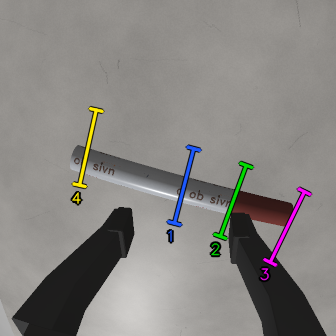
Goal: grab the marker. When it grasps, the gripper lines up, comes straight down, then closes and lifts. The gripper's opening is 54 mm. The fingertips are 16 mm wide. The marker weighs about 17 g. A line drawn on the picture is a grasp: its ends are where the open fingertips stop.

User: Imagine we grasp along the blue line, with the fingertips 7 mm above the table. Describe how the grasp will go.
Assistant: It's held firmly, and lifts cleanly.
